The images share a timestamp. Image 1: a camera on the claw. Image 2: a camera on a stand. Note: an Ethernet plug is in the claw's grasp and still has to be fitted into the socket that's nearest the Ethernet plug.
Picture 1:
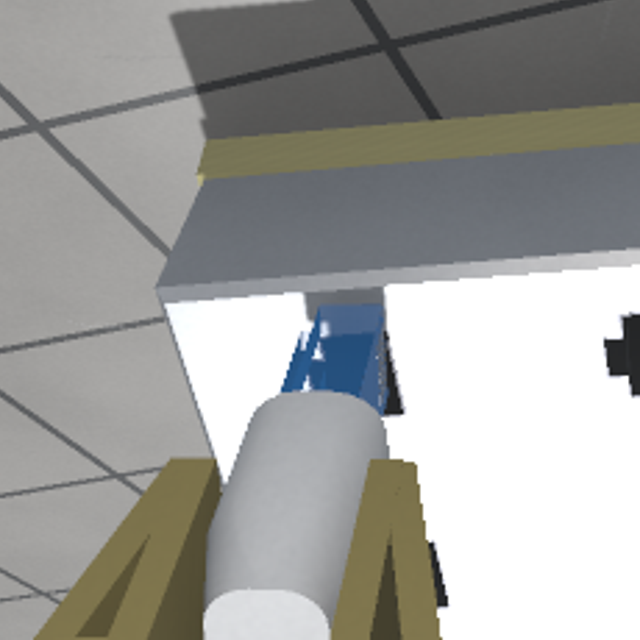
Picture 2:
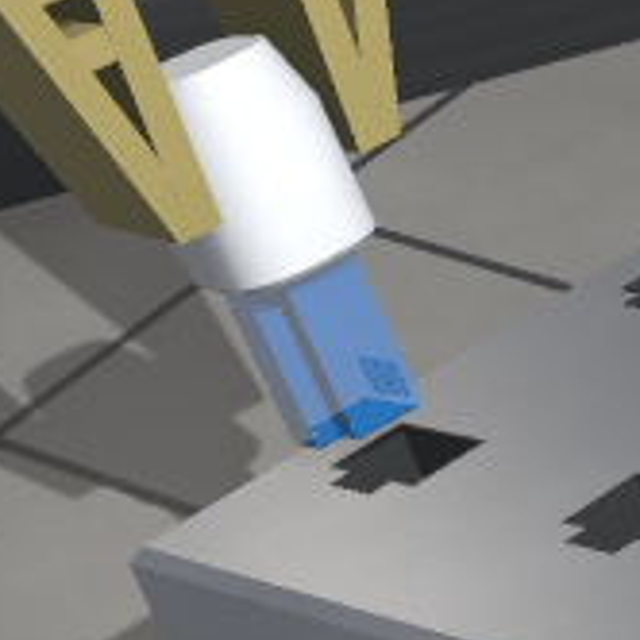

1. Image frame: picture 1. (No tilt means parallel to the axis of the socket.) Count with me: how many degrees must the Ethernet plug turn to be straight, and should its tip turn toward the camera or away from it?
6 degrees, toward the camera.
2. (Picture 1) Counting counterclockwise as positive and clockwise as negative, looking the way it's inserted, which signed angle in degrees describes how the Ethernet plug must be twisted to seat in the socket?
6°
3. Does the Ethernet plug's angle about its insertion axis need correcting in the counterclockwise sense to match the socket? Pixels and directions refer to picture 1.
Yes.
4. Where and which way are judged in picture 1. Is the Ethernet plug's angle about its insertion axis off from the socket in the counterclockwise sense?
No.
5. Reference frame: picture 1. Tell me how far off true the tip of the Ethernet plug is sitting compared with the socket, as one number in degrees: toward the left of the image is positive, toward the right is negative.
-2°
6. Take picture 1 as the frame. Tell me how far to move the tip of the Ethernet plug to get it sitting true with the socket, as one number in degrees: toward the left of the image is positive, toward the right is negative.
2°
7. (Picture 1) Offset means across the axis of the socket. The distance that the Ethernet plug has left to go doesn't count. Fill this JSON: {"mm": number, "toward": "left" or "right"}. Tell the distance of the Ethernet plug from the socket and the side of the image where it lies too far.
{"mm": 1.5, "toward": "left"}
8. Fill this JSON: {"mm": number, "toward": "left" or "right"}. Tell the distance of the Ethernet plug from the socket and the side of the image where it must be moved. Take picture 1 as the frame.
{"mm": 1.5, "toward": "right"}
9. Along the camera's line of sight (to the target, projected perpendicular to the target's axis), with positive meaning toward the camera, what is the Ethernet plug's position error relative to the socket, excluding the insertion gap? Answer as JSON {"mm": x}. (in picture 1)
{"mm": 6.4}
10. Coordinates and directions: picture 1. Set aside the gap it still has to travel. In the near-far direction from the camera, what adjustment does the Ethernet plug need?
Move it farther from the camera.
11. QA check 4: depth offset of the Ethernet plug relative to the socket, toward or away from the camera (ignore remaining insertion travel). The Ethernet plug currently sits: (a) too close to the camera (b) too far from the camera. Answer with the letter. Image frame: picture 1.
a
